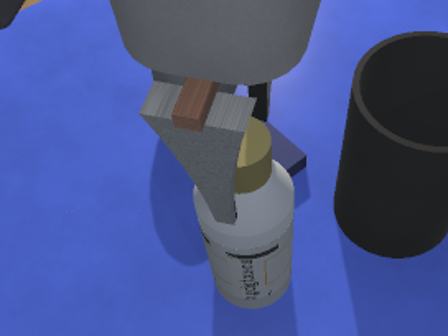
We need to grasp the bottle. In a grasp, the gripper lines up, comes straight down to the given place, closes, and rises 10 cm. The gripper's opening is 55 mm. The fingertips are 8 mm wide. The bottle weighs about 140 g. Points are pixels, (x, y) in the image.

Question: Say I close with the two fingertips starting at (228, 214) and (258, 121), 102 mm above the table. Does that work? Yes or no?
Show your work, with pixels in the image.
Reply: Way in: clear.
The fingers overlap it by 22 mm from their tips.
Width at the pads: 30 mm
Once gripped, the pads press on it about 15° from head-on.
Weight: about 140 g
Center of mass: (247, 229), 1 mm horizontally from the middle of where it's gripped
The pads can hold that.
Answer: Yes
